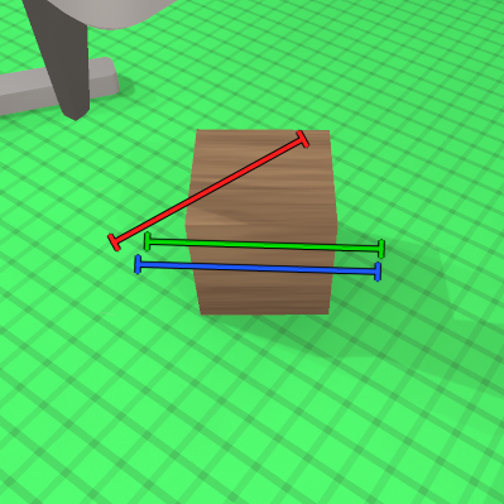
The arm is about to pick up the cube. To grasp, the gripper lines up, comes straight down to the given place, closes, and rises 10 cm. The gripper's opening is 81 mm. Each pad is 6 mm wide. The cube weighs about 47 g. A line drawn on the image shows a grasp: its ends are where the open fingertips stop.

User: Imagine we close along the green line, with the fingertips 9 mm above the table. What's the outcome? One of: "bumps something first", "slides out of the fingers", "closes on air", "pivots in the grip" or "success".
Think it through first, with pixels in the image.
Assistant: Open fingertips: (147, 241) and (381, 248)
Way in: clear.
The fingers overlap it by 34 mm from their tips.
Width at the pads: 42 mm
Once gripped, the pads press on it head-on.
Weight: about 47 g
Center of mass: (264, 223), 3 mm horizontally from the middle of where it's gripped
The pads can hold that.
Answer: success
